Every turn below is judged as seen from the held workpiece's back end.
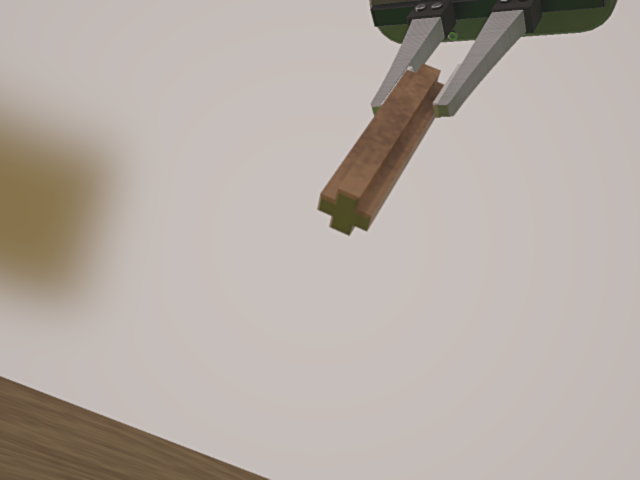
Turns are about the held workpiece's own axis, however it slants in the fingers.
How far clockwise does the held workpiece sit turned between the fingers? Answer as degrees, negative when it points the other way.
-27
